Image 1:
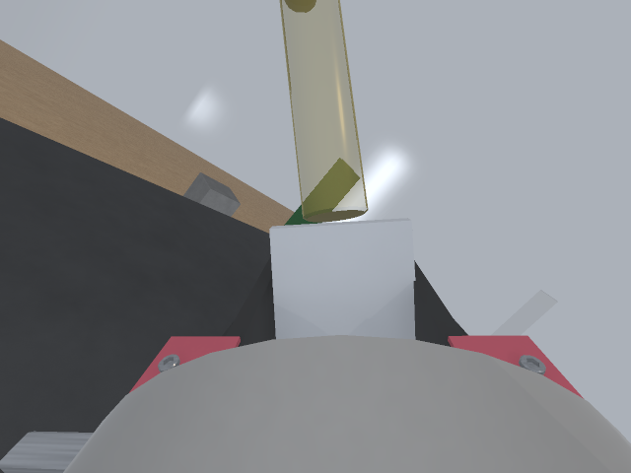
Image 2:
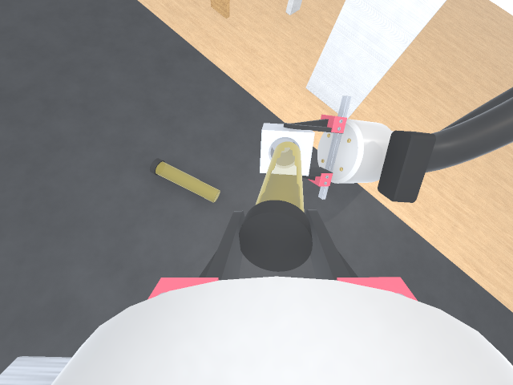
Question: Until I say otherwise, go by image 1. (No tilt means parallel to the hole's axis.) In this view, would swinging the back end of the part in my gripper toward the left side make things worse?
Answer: Yes
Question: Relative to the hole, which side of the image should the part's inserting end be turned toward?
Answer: Left
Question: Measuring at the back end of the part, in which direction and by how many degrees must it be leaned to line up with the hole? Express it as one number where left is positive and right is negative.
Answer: -3°
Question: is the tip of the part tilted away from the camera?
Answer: no
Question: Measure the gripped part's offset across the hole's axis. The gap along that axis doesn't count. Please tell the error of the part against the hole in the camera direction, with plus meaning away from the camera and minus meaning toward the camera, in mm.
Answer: -2.6 mm
